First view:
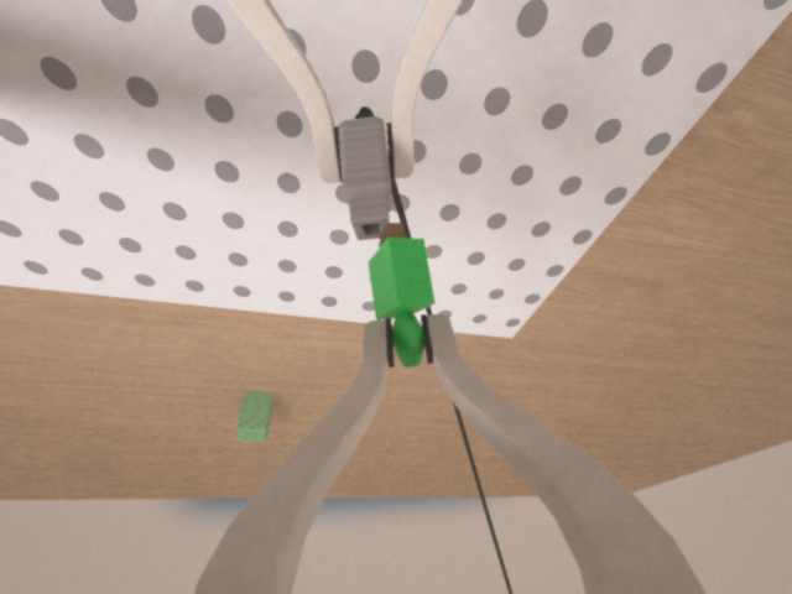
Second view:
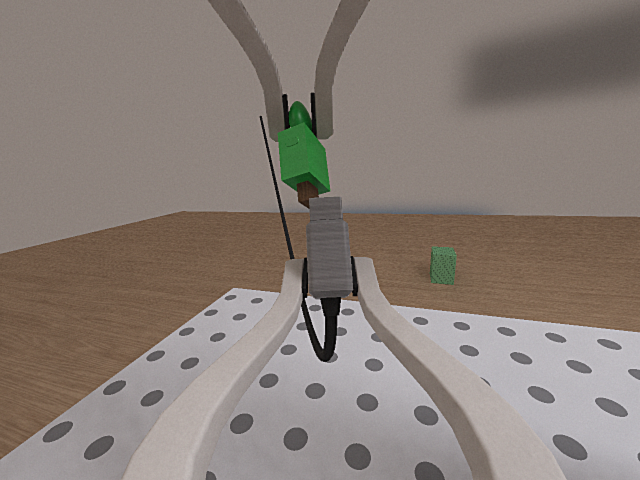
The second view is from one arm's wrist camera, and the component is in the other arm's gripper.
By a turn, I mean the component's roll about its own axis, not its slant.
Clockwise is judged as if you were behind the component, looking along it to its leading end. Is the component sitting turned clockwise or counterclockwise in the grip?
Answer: Clockwise
